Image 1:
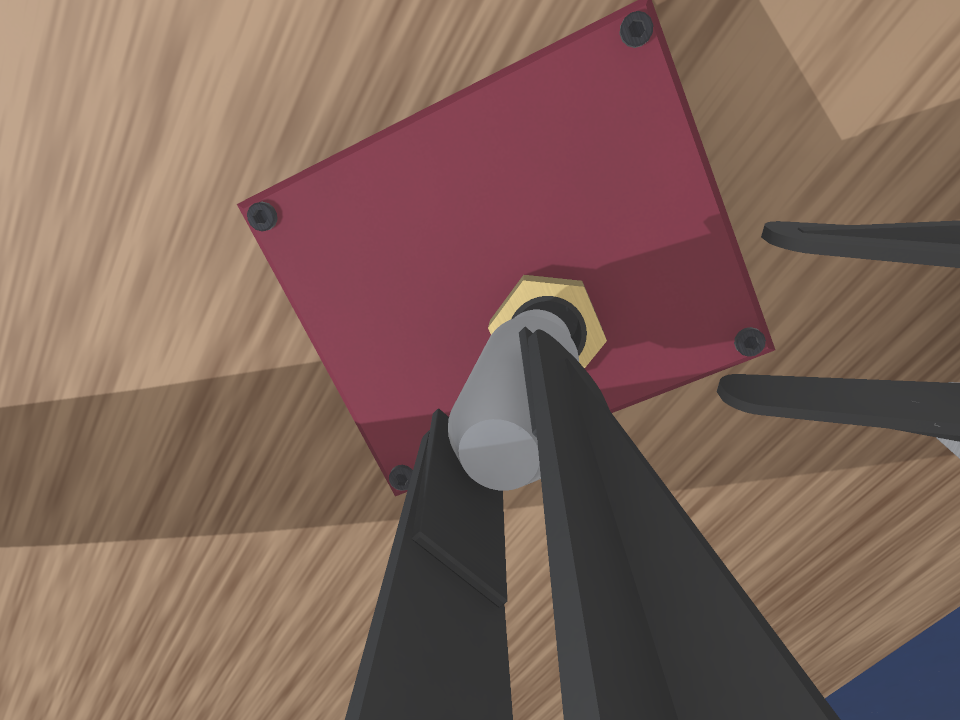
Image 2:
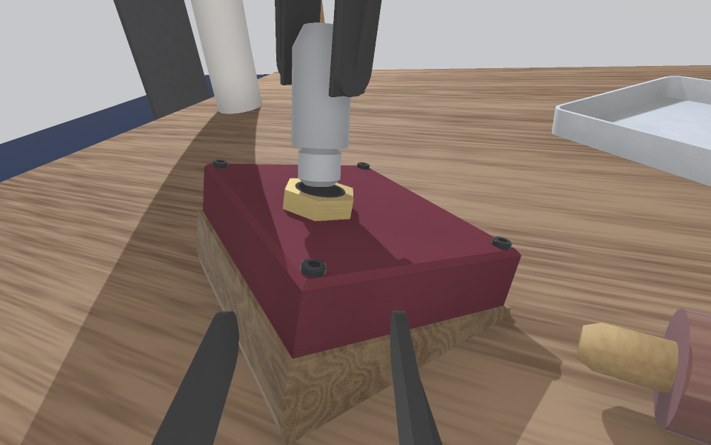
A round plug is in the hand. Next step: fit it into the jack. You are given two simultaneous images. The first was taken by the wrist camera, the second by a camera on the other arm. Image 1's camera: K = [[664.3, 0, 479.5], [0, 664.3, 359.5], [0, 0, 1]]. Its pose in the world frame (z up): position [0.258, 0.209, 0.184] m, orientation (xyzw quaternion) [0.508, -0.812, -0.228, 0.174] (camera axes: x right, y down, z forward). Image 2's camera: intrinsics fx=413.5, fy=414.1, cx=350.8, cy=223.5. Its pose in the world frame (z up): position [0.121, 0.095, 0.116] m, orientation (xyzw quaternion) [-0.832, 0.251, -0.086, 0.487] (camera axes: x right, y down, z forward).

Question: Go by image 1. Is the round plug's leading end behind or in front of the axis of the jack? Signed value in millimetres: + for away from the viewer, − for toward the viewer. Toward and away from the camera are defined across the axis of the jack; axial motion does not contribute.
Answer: 0
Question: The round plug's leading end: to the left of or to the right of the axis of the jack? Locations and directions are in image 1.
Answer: Left
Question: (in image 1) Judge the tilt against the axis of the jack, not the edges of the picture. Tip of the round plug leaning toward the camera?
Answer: Yes
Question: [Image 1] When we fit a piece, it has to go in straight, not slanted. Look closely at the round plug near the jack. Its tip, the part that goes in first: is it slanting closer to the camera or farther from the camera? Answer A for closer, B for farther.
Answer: A
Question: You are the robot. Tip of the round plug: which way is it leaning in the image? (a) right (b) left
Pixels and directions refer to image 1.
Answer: a
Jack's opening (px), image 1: [547, 334]
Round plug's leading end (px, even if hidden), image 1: [538, 337]
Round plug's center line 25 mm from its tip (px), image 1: [523, 382]
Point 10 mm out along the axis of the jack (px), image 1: [547, 346]
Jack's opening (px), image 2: [320, 188]
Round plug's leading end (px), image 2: [319, 184]
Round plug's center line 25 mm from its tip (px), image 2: [320, 114]
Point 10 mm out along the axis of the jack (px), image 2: [324, 162]
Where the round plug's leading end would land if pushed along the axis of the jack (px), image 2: [318, 186]
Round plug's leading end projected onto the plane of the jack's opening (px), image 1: [538, 336]
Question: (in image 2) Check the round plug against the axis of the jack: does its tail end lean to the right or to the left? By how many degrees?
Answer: Left, 6.4°
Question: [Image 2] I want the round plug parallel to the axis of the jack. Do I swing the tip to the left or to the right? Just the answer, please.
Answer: Left
